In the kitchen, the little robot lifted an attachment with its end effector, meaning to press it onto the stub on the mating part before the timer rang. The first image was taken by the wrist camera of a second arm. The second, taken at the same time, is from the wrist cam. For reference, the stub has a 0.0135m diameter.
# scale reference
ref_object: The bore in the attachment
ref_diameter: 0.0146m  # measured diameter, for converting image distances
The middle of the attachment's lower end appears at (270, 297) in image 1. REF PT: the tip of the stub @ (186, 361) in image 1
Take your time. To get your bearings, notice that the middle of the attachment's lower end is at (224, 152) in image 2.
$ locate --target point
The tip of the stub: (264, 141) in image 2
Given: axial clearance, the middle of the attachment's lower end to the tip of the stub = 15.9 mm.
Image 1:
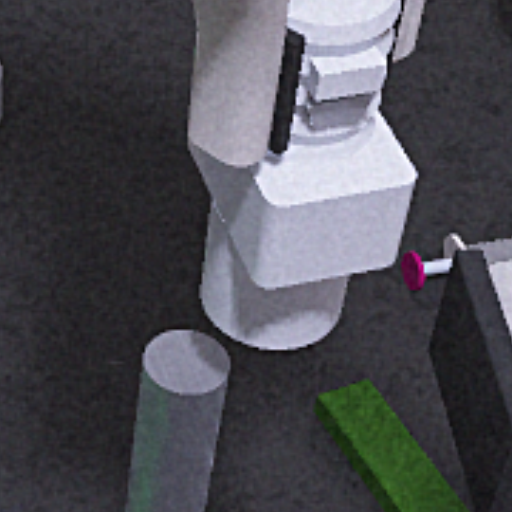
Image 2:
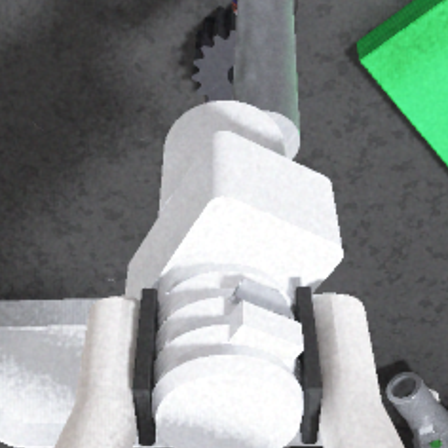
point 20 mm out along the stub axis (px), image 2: (264, 206)
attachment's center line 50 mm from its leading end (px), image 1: (316, 27)
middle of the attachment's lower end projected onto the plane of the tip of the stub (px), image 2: (227, 103)
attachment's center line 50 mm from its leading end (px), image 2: (227, 376)
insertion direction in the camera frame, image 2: [0.04, -0.69, 0.72]
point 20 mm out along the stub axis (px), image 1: (200, 270)
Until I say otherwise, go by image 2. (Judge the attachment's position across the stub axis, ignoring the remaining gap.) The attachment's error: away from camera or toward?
Toward the camera.
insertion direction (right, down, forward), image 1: [-0.01, 0.72, 0.70]
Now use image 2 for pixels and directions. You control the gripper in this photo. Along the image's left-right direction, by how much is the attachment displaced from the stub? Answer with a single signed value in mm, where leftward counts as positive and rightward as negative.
+7.1 mm
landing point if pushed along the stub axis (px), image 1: (256, 368)
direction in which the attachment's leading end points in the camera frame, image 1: [0.01, 0.69, 0.72]
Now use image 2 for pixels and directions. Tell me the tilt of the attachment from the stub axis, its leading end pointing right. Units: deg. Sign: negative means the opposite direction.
-3
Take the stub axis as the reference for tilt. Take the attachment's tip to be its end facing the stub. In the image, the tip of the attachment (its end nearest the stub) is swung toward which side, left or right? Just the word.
left
